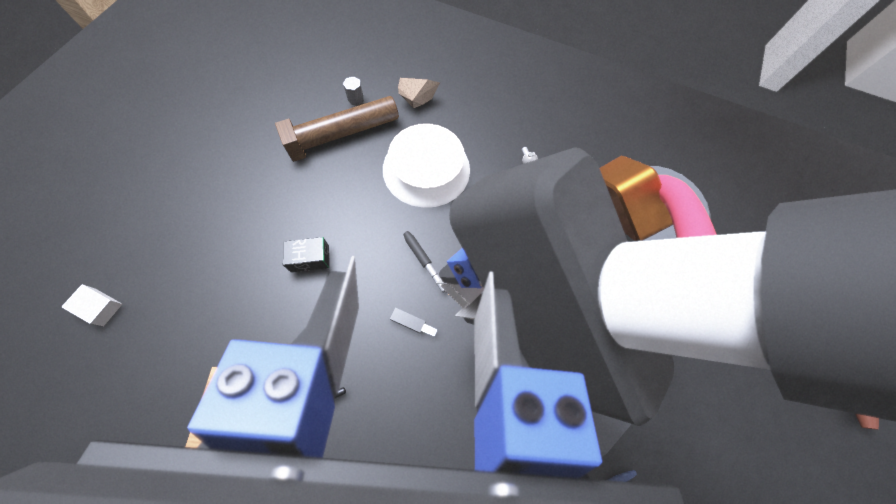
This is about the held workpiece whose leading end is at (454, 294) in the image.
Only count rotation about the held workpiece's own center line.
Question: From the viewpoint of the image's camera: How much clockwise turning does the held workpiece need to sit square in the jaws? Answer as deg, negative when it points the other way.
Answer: 30
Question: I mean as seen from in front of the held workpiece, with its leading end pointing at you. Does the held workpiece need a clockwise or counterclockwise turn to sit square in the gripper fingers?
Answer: clockwise
